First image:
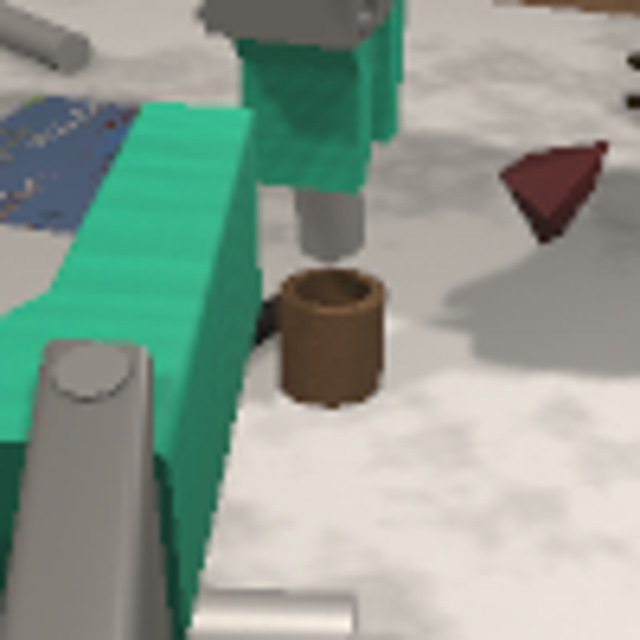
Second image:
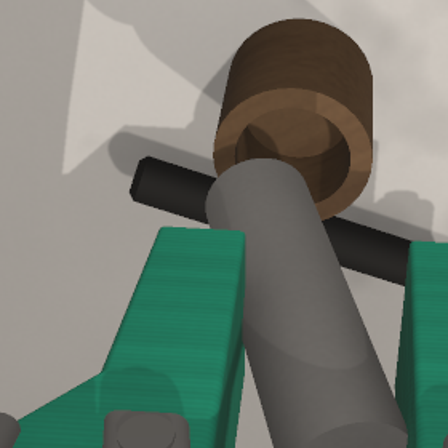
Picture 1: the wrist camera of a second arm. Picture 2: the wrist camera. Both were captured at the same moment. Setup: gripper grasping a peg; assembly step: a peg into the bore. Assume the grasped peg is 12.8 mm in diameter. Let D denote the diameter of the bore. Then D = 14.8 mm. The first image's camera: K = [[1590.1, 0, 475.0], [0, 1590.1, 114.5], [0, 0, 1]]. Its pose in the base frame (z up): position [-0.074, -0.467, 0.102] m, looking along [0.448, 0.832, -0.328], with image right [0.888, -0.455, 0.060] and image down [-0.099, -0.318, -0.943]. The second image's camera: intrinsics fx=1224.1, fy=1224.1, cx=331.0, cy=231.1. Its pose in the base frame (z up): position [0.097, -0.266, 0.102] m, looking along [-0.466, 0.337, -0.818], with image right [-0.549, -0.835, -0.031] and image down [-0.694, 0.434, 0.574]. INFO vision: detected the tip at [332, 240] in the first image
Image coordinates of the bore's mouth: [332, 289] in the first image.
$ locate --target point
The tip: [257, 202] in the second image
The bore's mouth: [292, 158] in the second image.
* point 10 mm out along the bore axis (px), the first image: [334, 241]
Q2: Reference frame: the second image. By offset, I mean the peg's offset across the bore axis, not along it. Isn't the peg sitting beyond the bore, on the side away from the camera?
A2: Yes
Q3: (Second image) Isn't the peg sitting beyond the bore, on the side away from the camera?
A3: Yes
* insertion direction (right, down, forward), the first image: [-0.06, 0.94, 0.33]
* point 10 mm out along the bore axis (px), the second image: [287, 202]
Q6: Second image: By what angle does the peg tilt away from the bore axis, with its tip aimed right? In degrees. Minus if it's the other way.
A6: -16
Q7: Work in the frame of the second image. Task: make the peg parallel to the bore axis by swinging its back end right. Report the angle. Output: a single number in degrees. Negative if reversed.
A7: -16
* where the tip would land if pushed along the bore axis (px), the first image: [330, 280]
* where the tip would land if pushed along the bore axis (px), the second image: [262, 165]
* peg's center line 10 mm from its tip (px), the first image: [329, 198]
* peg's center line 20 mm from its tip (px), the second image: [293, 305]
